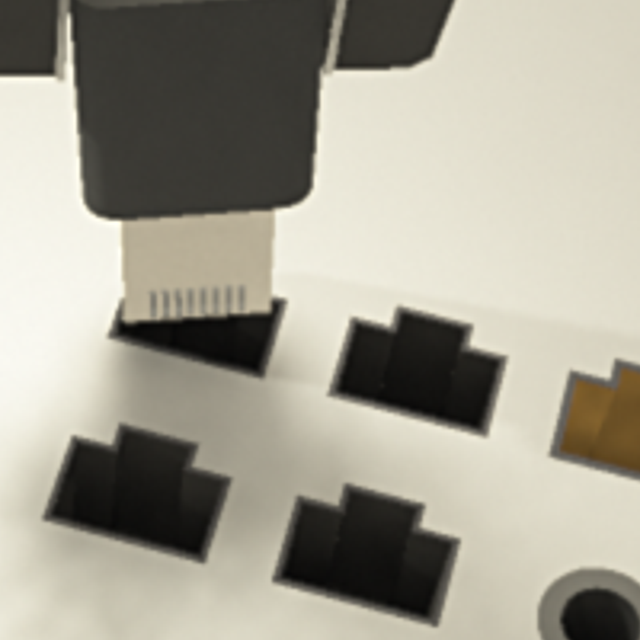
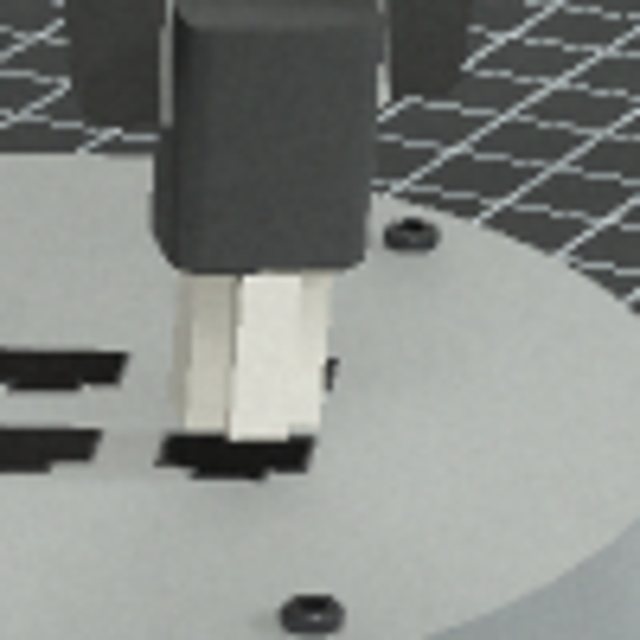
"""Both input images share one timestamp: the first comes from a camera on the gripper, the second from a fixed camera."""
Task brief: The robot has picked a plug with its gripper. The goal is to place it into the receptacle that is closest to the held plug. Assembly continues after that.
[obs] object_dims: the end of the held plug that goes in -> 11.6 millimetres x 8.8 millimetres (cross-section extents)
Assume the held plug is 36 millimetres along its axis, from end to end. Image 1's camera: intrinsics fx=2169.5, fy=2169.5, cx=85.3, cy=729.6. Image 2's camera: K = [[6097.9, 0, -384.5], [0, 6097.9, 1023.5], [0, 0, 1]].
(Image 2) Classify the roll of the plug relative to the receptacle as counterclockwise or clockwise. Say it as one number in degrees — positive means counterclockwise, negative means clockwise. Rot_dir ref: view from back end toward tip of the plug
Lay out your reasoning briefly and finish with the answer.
Across its tip, its midline runs from (177, 417) to (310, 412)
Matched to the receptacle, that would run from (176, 408) to (311, 421)
So it's rolled about 20° counterclockwise
=> 20

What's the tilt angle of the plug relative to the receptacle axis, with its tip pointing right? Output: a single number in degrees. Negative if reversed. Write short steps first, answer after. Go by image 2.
Tip at (243, 415)
30 mm back along its center line: (269, 79)
If it were straight, that would be at (243, 78)
The difference has a component of 25.9 px right
At about 12.14 px/mm, that's 25.9 / 12.14 = 2.1 mm
Its back end leans asin(2.1 / 30) = 4° that way, so its tip points left
=> -4
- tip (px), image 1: (194, 284)
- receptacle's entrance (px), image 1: (198, 318)
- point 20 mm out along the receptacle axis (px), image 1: (217, 156)
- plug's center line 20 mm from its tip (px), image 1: (194, 111)
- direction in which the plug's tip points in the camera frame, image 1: [0.04, 0.44, 0.90]
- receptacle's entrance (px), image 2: (236, 451)
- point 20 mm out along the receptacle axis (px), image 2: (235, 231)
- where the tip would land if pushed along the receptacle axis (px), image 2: (243, 454)
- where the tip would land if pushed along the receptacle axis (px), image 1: (191, 311)

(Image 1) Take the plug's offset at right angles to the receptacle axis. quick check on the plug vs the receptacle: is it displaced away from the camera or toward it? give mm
away from the camera, 0.6 mm

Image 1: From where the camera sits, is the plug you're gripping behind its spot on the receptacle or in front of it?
Behind
